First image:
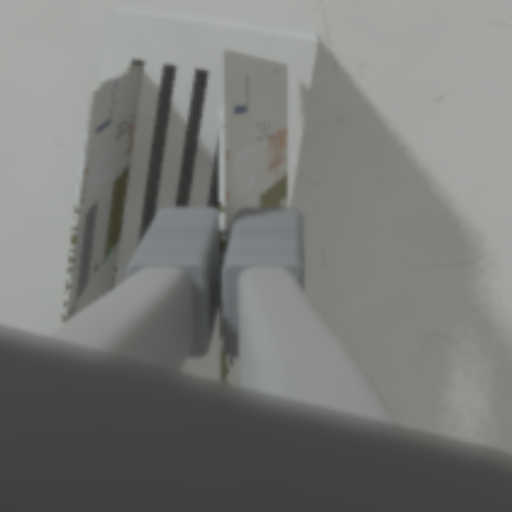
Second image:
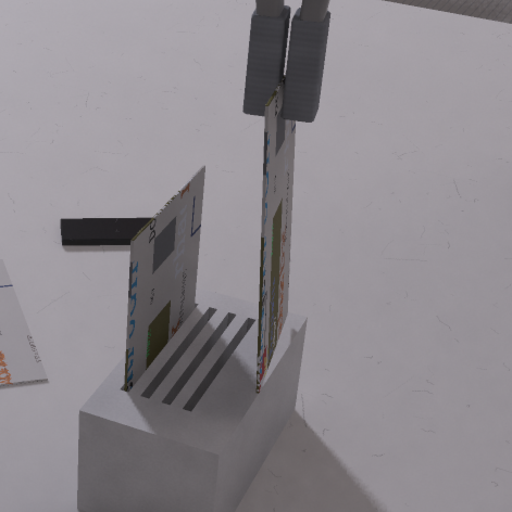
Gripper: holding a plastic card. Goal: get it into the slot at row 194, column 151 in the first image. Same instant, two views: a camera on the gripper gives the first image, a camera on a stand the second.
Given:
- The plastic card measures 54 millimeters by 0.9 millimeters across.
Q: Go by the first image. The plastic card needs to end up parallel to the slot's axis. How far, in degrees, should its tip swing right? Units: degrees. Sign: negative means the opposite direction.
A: -5
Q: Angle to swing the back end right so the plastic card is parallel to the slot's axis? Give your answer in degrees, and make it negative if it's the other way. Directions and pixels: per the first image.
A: 5
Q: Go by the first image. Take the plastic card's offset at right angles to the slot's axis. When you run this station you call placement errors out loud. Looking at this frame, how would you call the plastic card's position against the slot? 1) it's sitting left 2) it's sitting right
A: 2
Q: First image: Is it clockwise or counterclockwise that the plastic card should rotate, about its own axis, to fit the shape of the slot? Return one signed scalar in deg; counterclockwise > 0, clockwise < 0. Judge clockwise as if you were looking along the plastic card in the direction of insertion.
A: -9
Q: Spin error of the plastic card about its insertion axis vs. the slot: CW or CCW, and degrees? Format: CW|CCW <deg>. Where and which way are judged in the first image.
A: CCW 9
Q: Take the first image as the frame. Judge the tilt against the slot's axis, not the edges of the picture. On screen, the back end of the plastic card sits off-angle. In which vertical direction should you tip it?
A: Down
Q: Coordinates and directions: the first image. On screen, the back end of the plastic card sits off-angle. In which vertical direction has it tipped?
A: Up
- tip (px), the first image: x=285, y=195
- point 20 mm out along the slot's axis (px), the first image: x=138, y=214
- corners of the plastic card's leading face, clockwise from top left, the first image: x=283, y=71, x=288, y=71, x=287, y=316, x=283, y=316
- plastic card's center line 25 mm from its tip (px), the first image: x=272, y=208
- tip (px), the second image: x=272, y=351
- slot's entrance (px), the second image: x=181, y=350
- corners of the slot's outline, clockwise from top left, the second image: x=209, y=307, x=217, y=309, x=149, y=398, x=140, y=395
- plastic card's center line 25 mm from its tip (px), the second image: x=275, y=277
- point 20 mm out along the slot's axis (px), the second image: x=184, y=296
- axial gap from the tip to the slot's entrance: 5.3 mm
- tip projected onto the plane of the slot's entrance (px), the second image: x=271, y=365
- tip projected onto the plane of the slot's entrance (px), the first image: x=285, y=190
